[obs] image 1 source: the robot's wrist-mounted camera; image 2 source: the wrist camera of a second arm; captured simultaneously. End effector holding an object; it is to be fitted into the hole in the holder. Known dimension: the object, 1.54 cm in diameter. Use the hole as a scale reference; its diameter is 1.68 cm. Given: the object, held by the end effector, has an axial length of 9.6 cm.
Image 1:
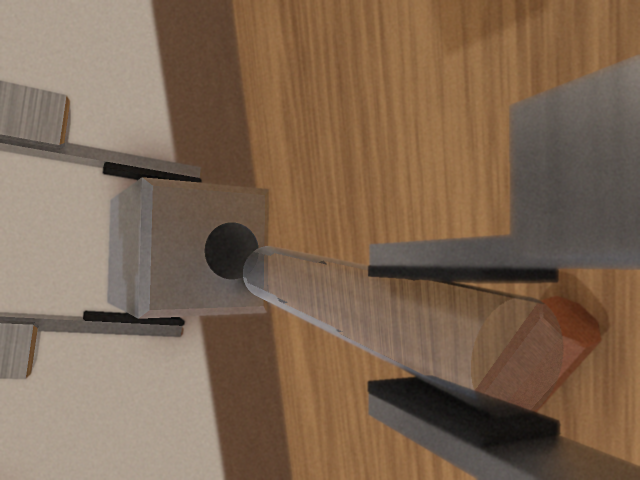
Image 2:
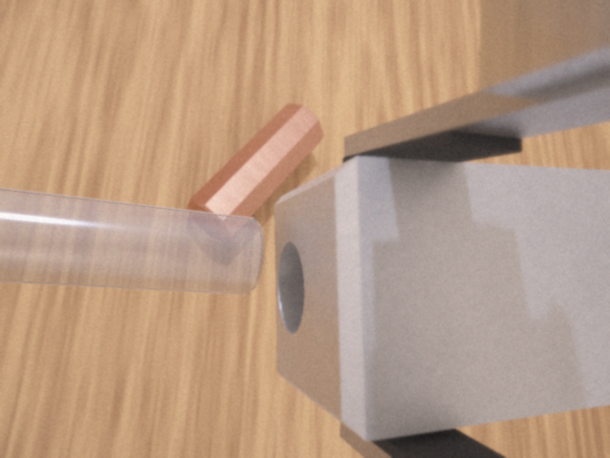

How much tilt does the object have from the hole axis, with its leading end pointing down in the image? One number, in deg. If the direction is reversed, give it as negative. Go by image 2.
5
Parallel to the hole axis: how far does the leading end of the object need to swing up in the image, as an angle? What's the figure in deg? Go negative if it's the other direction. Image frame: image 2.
5
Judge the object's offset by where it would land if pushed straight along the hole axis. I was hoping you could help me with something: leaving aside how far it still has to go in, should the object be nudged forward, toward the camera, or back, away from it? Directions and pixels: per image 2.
forward
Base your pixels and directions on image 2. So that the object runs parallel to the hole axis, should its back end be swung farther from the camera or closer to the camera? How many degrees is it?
5° farther
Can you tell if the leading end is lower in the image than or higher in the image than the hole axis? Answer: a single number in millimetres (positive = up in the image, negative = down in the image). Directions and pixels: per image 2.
6.1
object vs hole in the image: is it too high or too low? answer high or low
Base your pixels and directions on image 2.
high
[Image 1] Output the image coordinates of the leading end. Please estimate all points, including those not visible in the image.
(267, 271)
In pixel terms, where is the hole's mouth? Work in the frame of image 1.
(232, 250)
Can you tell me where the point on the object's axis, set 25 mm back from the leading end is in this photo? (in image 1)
(299, 283)
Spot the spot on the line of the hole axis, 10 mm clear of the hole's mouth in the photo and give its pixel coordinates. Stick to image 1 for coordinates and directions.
(245, 250)
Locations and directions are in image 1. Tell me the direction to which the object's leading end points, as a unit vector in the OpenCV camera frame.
[-0.42, -0.06, 0.91]
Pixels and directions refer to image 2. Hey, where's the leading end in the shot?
(252, 256)
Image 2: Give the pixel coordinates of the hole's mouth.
(289, 287)
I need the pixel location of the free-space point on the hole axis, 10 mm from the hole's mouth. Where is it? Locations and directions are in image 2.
(236, 289)
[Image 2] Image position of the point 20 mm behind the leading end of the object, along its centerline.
(148, 247)
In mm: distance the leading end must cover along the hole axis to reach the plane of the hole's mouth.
4.9 mm
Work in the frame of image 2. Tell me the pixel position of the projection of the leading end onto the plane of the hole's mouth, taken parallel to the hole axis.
(276, 256)
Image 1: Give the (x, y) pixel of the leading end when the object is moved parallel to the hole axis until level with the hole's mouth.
(260, 271)
